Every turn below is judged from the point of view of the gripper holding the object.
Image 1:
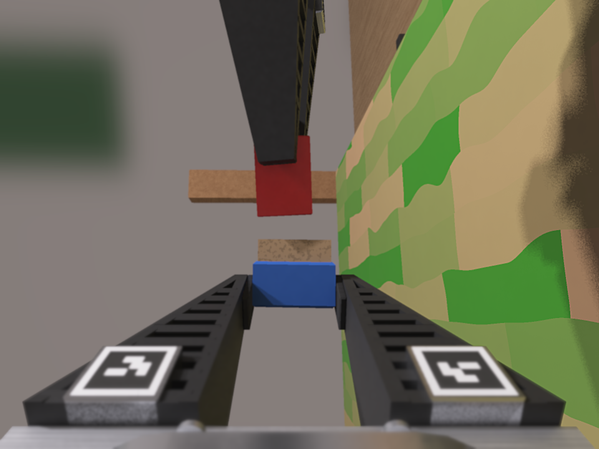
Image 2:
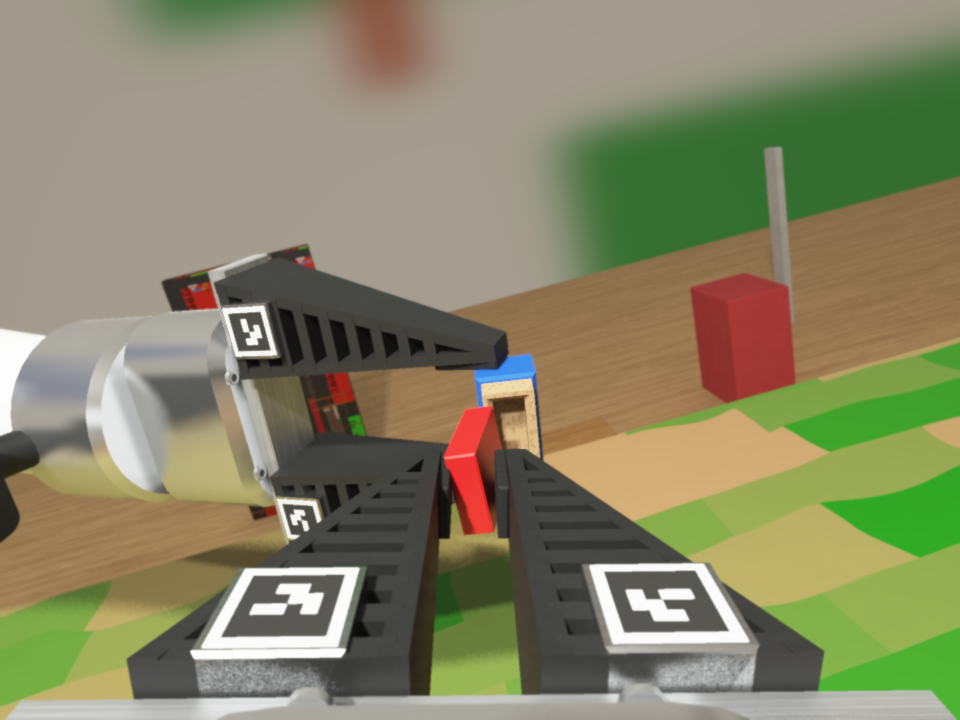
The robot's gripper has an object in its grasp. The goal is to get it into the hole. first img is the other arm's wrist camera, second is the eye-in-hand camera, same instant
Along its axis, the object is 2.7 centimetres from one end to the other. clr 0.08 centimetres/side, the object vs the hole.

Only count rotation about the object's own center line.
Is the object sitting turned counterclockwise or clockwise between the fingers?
counterclockwise
